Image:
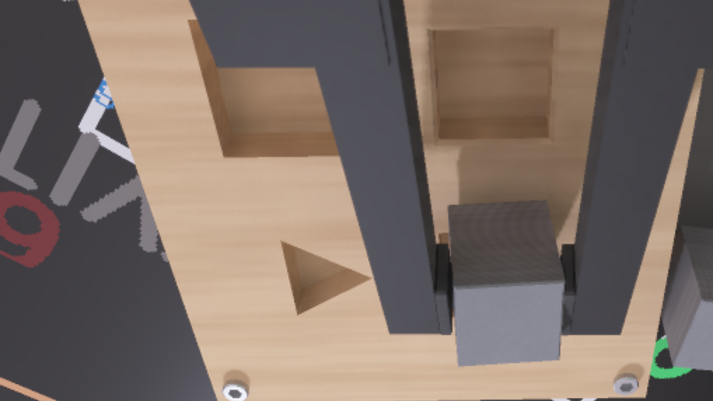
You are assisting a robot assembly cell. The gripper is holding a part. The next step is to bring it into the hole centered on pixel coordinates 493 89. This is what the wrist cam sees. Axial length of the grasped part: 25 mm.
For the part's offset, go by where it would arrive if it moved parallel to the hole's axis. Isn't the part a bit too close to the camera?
No
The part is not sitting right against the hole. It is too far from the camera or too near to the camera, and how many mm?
Too far from the camera, by 31.2 mm.
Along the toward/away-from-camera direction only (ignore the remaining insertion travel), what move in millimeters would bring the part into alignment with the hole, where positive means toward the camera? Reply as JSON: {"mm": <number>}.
{"mm": 31.2}
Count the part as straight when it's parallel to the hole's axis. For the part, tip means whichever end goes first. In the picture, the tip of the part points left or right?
left
